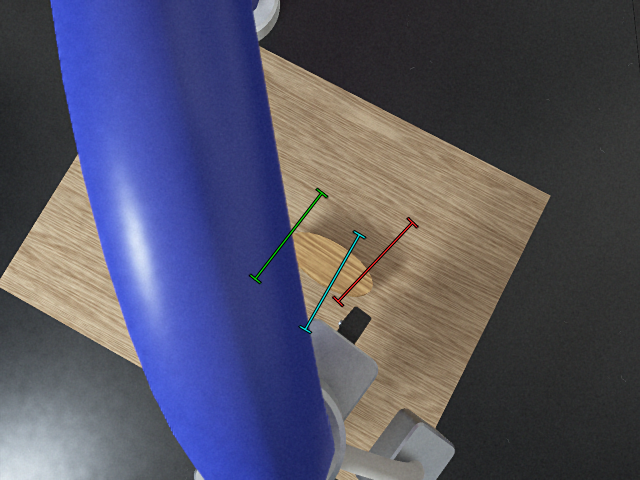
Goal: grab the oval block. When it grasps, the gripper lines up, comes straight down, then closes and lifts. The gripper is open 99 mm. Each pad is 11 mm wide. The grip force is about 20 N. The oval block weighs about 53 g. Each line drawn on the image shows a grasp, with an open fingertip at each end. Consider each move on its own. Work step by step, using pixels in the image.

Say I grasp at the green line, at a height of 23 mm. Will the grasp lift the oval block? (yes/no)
Open fingertips: (255, 278) and (321, 193)
Way in: clear.
The fingers overlap it by 13 mm from their tips.
They only catch its edge, so the first finger pushes it aside.
Answer: no

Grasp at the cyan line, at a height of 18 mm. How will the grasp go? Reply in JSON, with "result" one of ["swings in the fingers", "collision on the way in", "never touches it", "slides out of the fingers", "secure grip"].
Open fingertips: (305, 329) and (359, 234)
Way in: clear.
The fingers overlap it by 18 mm from their tips.
Width at the pads: 35 mm
Once gripped, the pads press on it about 5° from head-on.
Weight: about 53 g
Center of mass: (329, 265), 10 mm horizontally from the middle of where it's gripped
The pads can hold that.
Answer: {"result": "secure grip"}
